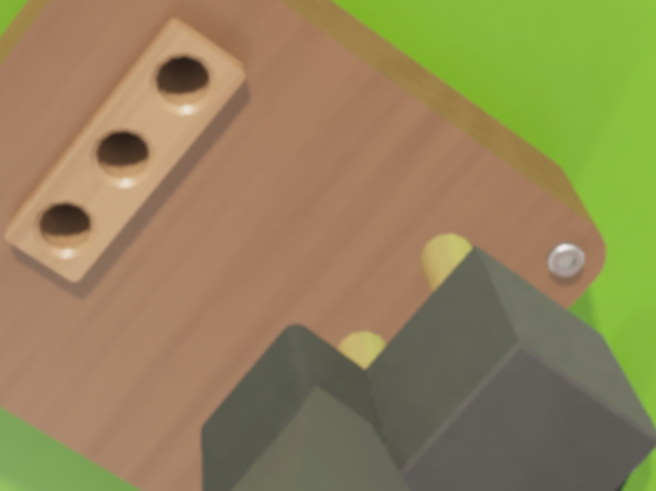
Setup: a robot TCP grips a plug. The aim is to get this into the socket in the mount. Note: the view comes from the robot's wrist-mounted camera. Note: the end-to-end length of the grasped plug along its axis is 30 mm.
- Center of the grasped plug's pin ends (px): [362, 355]
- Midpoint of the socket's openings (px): [122, 158]
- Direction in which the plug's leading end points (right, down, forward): [-0.02, -0.29, 0.96]
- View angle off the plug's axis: 32 deg
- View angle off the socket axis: 26 deg
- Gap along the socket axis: 42 mm
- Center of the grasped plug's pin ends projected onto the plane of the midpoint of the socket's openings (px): [317, 149]

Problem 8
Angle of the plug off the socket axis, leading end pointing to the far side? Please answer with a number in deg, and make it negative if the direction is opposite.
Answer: 3

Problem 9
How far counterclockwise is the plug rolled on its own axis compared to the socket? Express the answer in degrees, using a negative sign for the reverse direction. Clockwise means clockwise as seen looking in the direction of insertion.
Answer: 0

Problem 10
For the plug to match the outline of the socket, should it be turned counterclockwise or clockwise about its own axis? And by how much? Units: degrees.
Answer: 0 deg
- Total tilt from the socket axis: 3 deg
